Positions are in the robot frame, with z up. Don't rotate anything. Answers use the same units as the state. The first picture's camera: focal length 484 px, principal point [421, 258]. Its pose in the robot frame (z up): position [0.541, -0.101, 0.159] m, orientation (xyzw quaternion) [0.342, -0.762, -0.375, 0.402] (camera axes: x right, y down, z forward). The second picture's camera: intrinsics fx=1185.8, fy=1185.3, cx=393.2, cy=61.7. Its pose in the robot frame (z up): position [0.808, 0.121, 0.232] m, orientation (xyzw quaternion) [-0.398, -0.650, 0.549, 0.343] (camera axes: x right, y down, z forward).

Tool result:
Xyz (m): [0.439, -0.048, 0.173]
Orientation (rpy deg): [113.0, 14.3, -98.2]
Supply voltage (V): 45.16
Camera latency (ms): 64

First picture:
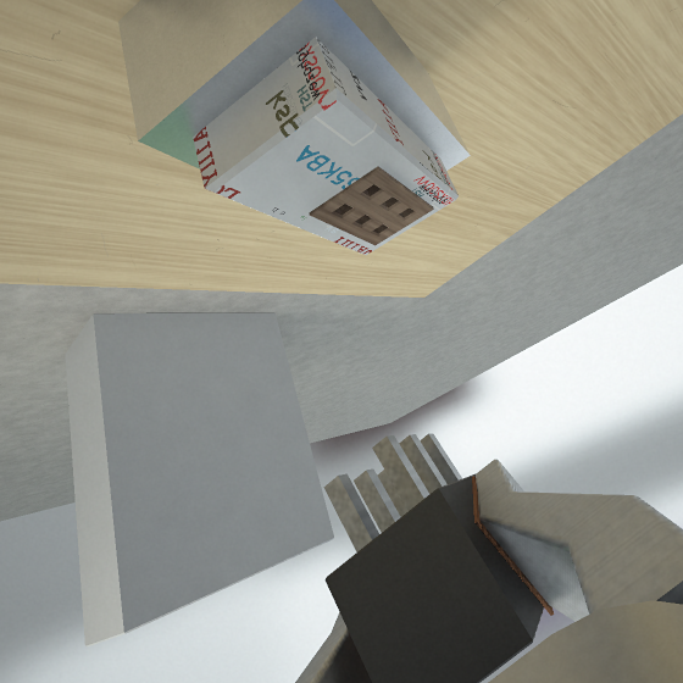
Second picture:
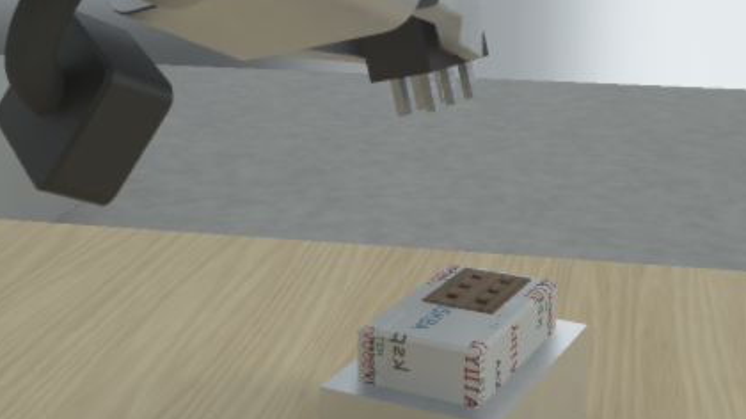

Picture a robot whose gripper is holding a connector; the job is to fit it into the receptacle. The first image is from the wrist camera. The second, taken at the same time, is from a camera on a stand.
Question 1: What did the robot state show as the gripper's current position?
[0.439, -0.048, 0.173]

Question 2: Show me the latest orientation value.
[113.0, 14.3, -98.2]
